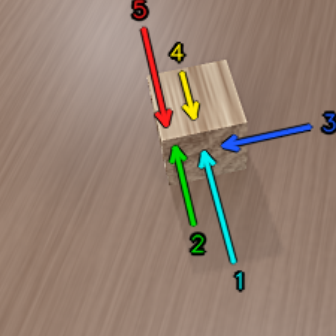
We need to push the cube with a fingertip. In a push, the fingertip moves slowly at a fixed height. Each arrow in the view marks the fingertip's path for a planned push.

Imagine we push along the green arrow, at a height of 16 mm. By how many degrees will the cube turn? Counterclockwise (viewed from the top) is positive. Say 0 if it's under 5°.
-25
